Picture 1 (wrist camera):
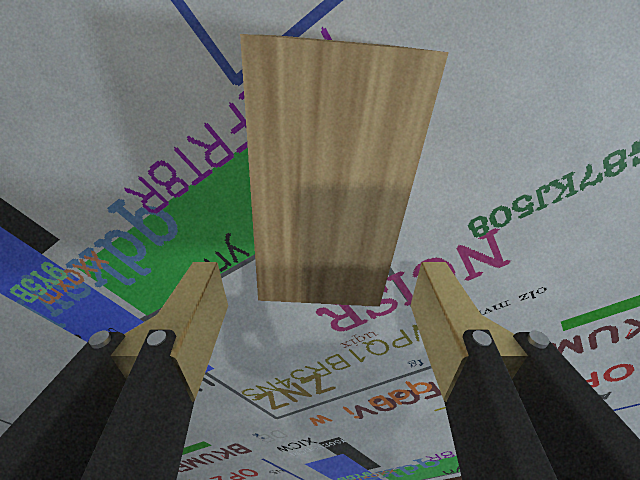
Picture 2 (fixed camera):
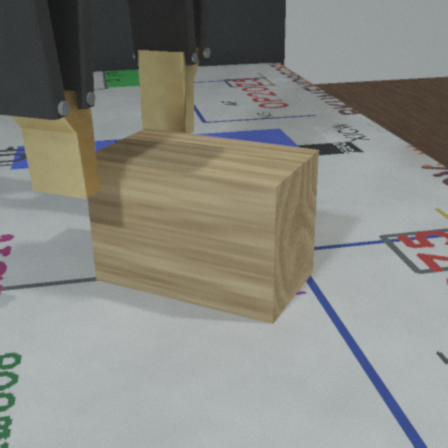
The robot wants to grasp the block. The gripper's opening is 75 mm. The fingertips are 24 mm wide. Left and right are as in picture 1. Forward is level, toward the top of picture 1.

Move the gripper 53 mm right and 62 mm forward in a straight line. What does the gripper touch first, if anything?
The block
